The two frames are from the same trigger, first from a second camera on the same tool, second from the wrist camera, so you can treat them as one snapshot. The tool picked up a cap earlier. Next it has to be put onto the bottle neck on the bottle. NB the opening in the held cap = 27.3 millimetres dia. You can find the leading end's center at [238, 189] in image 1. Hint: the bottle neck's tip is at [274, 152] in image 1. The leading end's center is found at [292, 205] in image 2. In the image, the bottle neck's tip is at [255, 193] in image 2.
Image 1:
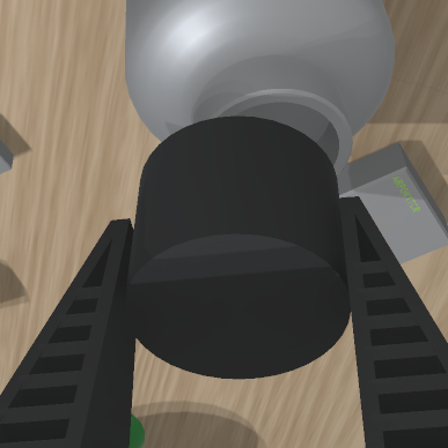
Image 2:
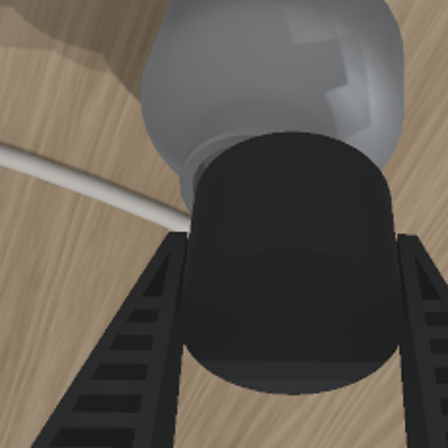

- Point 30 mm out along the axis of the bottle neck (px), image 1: [299, 298]
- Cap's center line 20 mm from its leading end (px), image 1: [237, 287]
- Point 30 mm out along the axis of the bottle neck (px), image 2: [228, 336]
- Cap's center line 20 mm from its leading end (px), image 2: [291, 303]
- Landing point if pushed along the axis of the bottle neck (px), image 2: [295, 185]
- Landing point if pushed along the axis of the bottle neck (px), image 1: [236, 168]
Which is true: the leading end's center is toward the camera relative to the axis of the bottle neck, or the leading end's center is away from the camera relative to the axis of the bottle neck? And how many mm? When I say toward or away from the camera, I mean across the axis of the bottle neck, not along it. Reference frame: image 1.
Away, 2.6 mm
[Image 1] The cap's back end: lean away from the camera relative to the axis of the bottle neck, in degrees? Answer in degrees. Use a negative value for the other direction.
-1
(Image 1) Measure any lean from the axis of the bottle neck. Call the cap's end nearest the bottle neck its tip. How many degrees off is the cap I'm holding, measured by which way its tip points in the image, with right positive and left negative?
5°
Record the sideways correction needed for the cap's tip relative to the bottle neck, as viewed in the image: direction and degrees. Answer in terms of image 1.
Left, 5°
